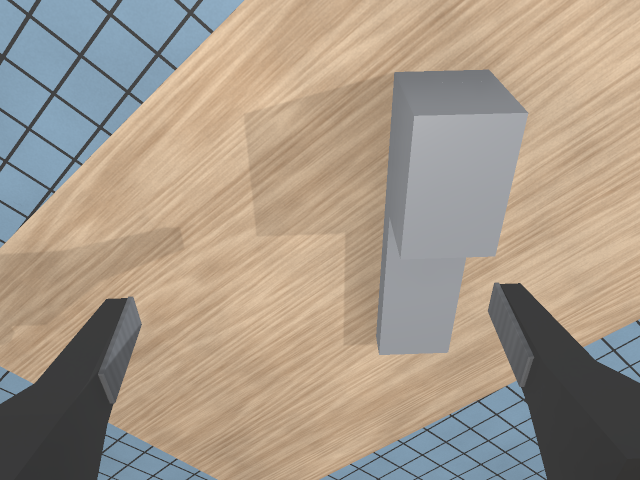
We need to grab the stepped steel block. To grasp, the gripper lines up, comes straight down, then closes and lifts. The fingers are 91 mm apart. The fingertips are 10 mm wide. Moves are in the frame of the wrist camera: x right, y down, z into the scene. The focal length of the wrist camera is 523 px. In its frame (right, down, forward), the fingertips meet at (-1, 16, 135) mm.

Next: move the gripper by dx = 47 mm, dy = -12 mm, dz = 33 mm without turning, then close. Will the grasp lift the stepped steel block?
No

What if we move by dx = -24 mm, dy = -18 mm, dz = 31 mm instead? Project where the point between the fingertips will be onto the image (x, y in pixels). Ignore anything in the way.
(241, 233)

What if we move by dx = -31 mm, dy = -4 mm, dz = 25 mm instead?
(212, 279)
